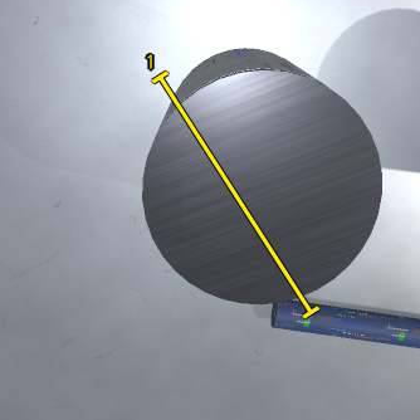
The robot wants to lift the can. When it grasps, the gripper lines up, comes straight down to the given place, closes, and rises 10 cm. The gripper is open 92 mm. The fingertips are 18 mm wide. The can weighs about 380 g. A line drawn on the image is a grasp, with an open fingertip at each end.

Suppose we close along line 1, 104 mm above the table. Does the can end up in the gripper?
Yes
